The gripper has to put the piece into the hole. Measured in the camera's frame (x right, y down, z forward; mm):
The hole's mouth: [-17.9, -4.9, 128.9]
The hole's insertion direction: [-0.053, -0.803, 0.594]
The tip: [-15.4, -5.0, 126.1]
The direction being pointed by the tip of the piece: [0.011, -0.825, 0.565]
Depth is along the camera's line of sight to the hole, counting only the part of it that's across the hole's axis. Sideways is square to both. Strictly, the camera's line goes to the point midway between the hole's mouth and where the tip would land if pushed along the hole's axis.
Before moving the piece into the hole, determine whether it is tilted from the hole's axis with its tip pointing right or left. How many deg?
3° right
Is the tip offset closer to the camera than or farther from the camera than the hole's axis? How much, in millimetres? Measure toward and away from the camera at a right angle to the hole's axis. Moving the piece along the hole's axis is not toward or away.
3 mm closer
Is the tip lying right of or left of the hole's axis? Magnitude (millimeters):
2 mm right
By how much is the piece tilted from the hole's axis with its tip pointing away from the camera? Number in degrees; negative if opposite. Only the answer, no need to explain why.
-3
